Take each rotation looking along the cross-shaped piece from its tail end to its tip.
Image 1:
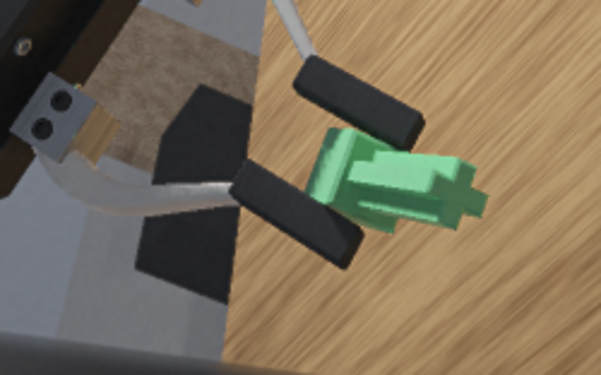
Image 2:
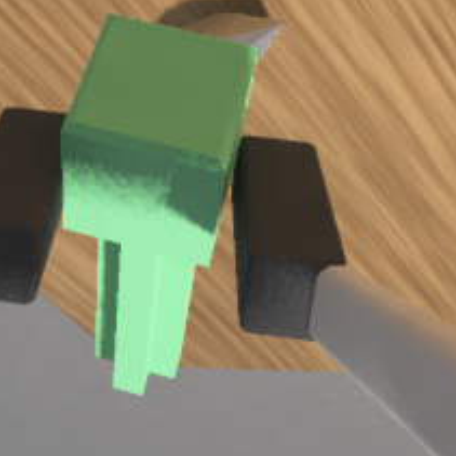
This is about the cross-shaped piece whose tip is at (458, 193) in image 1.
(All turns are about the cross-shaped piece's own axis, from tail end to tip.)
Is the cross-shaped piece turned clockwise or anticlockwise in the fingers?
Clockwise
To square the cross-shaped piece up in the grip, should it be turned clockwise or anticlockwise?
Anticlockwise
